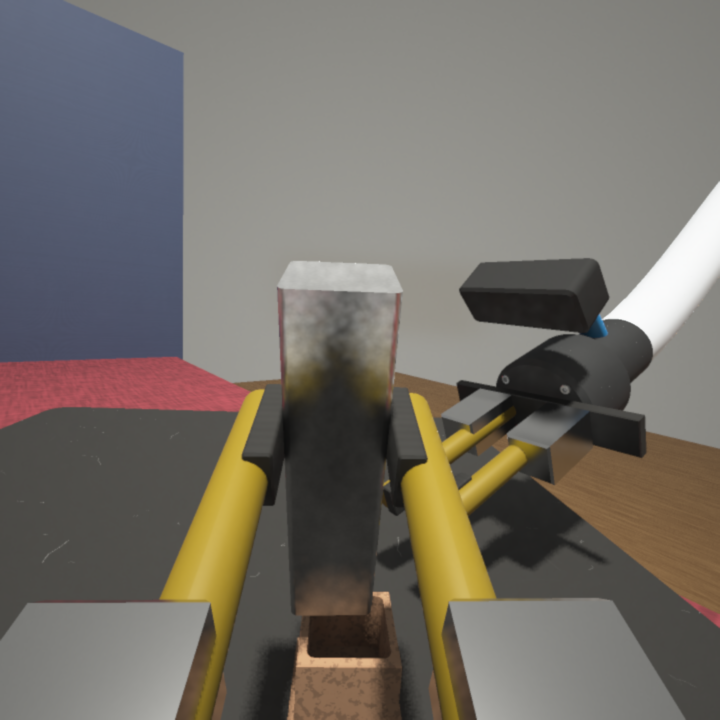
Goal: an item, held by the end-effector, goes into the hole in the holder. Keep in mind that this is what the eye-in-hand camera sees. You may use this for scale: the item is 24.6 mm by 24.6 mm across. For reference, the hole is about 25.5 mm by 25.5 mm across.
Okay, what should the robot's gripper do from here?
Tilt the item's back end 18.1° further from the camera, pivoting on its lower end. Move the item 6 mm to the right and 3 mm nearer to the camera. Then push it straight in.
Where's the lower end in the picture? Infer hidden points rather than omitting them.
[332, 577]
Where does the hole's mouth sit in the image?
[348, 623]
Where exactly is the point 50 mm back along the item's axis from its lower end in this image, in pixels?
[335, 457]
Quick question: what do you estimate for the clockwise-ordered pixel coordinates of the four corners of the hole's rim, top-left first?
[311, 595], [382, 596], [391, 658], [306, 657]
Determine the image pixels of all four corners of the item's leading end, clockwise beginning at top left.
[298, 545], [367, 545], [371, 615], [290, 615]
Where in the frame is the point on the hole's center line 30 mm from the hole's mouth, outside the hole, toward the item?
[353, 539]
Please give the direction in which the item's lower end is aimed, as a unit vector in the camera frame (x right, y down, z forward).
[-0.05, 0.90, 0.44]
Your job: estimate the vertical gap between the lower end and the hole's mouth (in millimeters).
14 mm
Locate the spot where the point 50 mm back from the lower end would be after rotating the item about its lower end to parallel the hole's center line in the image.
[340, 430]
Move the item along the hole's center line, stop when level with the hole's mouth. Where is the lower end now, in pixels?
[329, 616]
